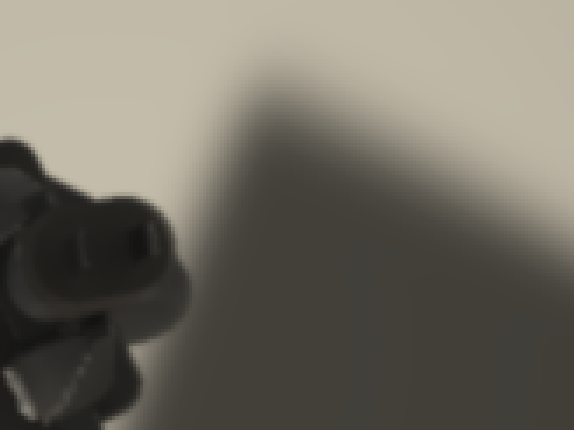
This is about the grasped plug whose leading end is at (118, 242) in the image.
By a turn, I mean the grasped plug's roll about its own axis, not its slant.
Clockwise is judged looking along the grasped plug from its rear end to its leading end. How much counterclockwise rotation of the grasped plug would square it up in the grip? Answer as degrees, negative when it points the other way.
-15
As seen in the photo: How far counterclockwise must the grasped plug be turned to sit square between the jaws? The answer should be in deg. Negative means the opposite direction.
15
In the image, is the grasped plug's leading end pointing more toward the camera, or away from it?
Toward
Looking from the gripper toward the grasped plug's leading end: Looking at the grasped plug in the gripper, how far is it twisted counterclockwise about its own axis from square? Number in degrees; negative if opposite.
15
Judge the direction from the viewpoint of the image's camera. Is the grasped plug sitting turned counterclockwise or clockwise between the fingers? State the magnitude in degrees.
Clockwise, 15 deg
